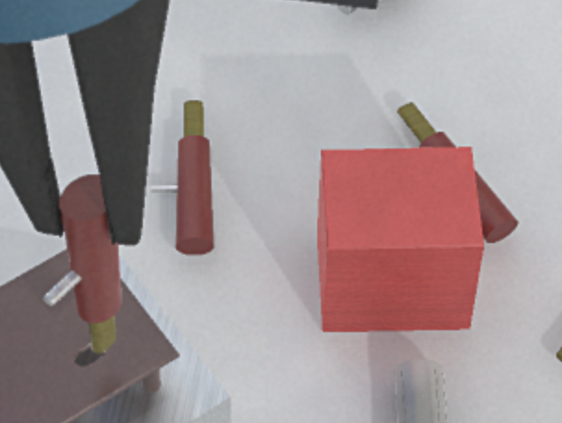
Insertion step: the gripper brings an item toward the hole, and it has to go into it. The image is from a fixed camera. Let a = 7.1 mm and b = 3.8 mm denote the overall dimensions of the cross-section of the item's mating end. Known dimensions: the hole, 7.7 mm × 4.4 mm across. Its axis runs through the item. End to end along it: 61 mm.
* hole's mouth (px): (89, 354)
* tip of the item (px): (103, 342)
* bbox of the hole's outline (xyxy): [74, 343, 104, 365]
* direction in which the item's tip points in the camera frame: [0.01, 0.65, 0.76]
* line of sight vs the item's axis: 31 deg
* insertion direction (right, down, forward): [0.01, 0.65, 0.76]
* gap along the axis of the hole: 10.3 mm
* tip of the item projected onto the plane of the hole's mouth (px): (106, 364)
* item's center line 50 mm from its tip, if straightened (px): (90, 225)

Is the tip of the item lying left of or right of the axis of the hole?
right

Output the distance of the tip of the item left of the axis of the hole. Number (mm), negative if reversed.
-3.8

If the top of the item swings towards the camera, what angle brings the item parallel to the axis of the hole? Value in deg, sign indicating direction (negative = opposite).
0

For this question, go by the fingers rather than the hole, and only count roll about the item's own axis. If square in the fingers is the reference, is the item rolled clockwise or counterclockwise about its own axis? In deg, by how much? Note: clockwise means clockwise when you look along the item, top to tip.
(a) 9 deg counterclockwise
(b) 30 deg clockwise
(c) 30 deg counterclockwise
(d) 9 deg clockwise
b

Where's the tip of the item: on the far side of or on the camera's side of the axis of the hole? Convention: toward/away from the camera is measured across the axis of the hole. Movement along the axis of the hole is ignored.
camera's side

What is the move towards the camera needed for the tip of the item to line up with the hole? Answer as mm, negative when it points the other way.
-3.4

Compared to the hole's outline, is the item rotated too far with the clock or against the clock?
against

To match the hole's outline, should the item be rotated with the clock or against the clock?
with

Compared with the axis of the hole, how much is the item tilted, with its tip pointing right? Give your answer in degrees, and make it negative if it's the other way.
0
